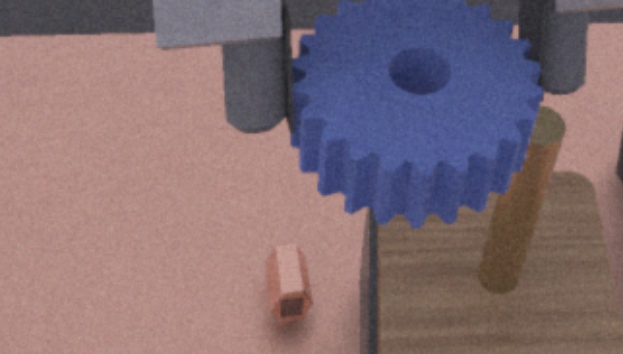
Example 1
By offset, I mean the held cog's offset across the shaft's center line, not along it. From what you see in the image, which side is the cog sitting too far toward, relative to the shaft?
The left
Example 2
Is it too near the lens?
Yes
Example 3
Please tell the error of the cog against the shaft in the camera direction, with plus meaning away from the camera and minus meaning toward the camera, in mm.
-14.8 mm
